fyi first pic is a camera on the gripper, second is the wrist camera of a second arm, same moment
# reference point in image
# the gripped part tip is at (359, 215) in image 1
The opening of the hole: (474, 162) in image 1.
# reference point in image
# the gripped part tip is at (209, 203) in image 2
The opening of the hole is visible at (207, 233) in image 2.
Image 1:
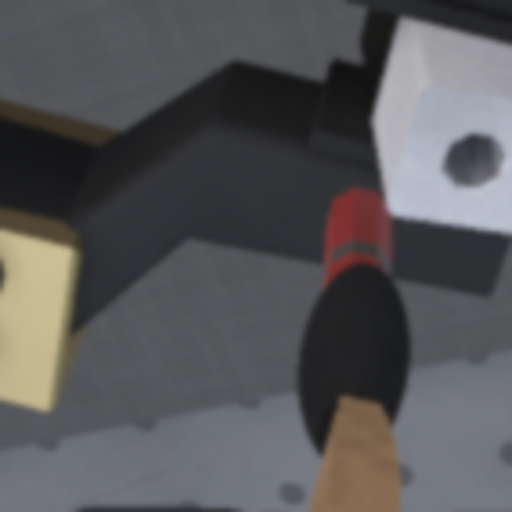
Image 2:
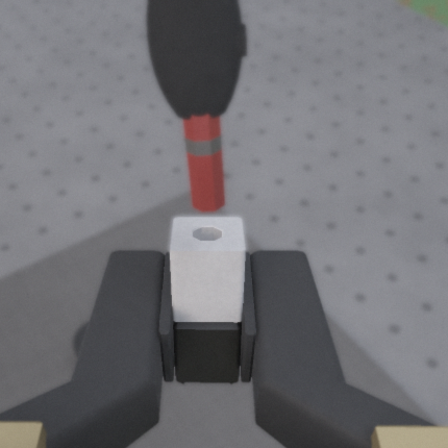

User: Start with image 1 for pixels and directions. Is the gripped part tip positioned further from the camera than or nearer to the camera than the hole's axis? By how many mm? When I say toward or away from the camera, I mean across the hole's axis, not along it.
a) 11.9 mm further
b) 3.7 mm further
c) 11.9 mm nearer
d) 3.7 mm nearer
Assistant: d
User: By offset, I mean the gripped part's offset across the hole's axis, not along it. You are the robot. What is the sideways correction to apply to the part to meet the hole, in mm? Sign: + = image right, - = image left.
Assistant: +8.5 mm
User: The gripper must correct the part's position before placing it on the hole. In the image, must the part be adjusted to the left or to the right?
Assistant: To the right
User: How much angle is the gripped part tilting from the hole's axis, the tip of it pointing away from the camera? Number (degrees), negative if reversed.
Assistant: 7
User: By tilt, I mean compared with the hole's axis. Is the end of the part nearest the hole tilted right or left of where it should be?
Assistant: right
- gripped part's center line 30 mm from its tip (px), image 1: (349, 471)
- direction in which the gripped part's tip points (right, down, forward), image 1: [0.06, -0.64, 0.77]
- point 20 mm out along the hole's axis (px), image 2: (207, 91)
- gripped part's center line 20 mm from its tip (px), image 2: (193, 26)
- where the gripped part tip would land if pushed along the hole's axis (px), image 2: (208, 266)
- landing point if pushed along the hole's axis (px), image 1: (348, 145)
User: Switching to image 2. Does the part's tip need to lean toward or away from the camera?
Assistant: It needs to lean toward the camera.
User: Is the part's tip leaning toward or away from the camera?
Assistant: It's leaning away from the camera.
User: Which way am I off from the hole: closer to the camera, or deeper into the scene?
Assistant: Closer to the camera.
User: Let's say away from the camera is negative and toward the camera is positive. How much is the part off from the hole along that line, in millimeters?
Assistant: +9.3 mm
